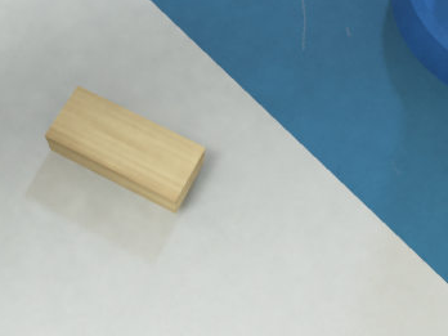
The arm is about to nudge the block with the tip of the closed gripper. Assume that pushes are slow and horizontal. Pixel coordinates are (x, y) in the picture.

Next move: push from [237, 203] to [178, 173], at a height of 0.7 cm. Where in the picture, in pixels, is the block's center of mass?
[125, 148]

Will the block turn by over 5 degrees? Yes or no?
No
